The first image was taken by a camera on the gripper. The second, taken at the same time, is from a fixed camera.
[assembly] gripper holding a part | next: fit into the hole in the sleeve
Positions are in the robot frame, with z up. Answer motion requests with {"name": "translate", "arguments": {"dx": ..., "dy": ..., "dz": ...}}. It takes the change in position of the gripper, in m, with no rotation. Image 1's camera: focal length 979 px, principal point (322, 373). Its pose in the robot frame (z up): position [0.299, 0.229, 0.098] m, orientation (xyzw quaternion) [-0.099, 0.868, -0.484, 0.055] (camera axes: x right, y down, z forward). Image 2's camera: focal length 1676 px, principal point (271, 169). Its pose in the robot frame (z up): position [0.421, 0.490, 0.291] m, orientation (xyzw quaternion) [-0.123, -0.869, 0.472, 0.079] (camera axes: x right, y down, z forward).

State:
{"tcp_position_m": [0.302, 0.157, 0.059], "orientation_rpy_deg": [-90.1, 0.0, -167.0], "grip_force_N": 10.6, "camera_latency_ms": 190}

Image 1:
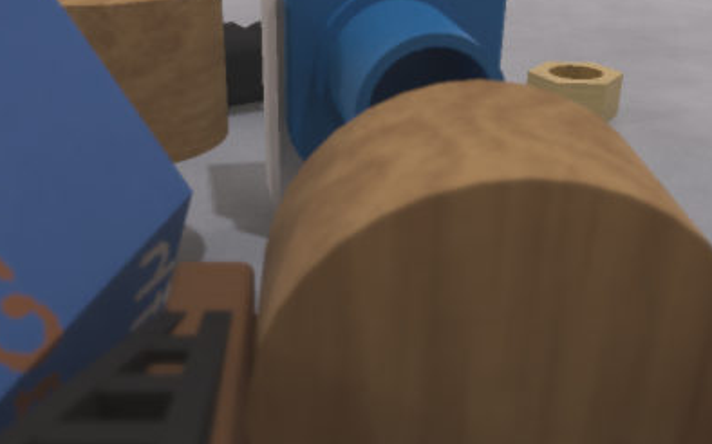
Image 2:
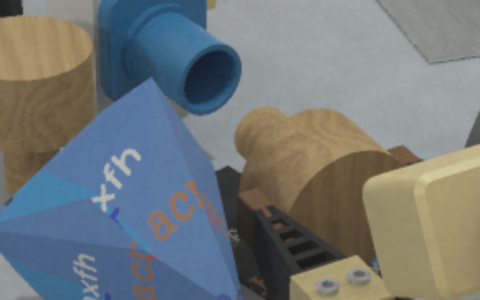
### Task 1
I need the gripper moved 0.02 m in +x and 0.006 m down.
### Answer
{"name": "translate", "arguments": {"dx": 0.020, "dy": 0.000, "dz": -0.006}}
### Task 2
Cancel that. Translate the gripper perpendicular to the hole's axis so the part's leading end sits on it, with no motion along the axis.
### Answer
{"name": "translate", "arguments": {"dx": -0.006, "dy": -0.003, "dz": -0.001}}
